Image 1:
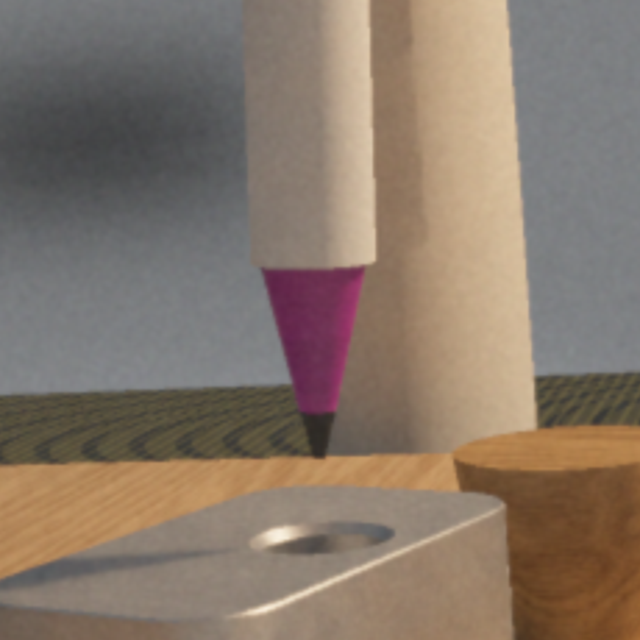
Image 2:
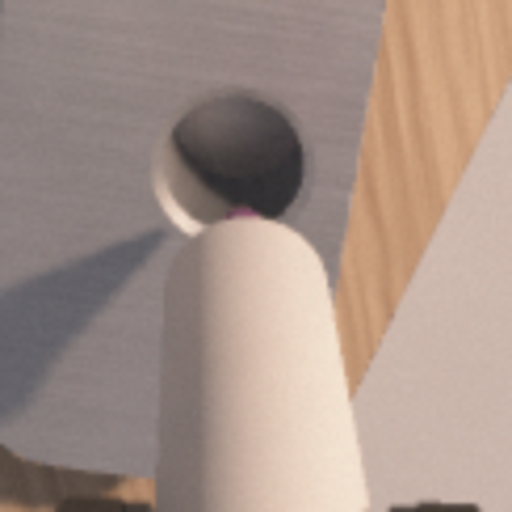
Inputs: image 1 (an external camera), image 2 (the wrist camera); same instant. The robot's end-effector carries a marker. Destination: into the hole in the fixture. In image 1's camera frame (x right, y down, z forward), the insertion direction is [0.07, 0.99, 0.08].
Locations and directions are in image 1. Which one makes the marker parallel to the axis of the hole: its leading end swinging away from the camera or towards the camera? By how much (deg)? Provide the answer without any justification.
towards, 1.1 degrees
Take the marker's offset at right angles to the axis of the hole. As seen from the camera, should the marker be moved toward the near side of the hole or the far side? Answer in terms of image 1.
far
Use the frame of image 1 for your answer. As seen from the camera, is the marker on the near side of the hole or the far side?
near
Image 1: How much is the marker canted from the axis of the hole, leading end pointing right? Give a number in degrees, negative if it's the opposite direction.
-2.4
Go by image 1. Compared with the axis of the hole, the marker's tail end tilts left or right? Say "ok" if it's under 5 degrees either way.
ok
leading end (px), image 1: [319, 458]
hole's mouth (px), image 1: [322, 537]
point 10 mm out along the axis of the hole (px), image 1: [317, 472]
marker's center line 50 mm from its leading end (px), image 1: [308, 122]
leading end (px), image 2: [240, 211]
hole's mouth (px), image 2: [233, 168]
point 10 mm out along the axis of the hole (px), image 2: [231, 192]
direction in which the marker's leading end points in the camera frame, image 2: [-0.03, -0.43, 0.90]
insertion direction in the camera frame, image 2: [0.01, -0.43, 0.90]
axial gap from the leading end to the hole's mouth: 12.4 mm
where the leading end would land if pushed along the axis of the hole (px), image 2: [242, 180]
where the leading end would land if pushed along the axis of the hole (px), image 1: [325, 540]
